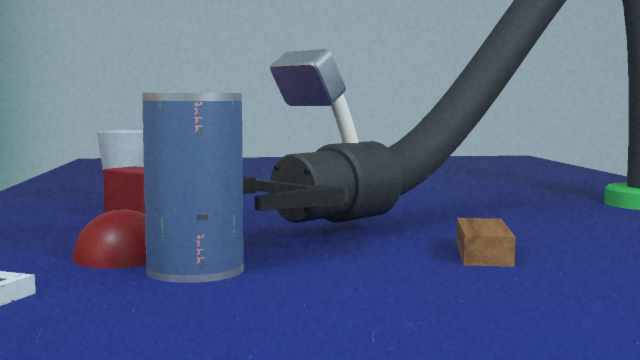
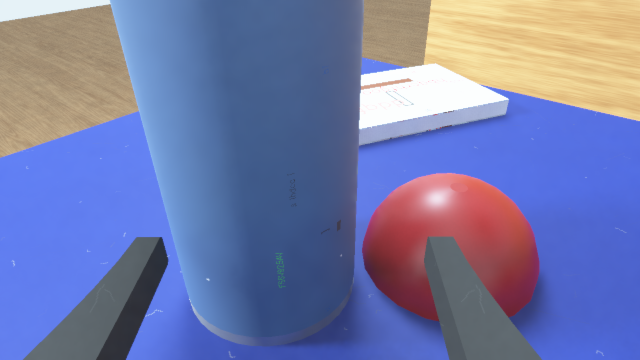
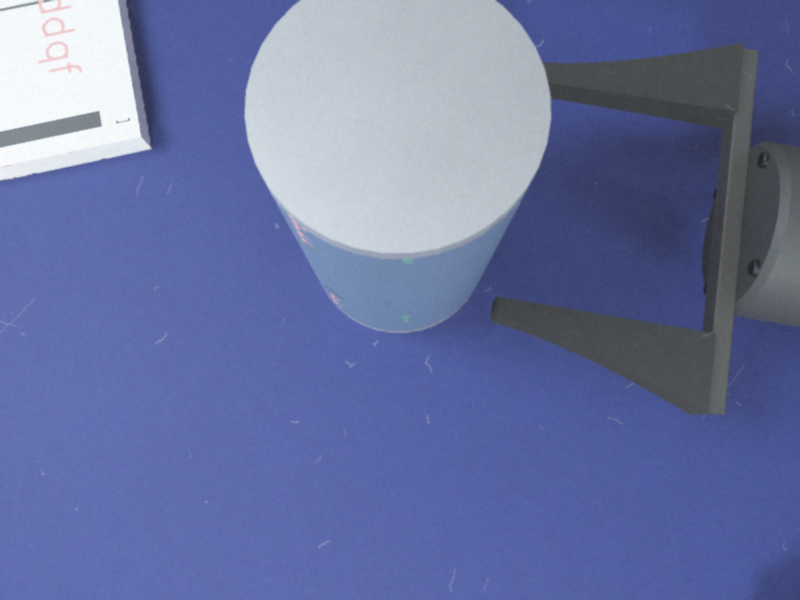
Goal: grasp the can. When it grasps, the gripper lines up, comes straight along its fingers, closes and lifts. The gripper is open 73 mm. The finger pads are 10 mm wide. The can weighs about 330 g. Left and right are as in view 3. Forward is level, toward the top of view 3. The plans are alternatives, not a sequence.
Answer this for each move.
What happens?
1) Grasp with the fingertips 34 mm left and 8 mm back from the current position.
It's held firmly, and lifts cleanly.
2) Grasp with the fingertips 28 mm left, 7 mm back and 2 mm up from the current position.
It's held firmly, and lifts cleanly.
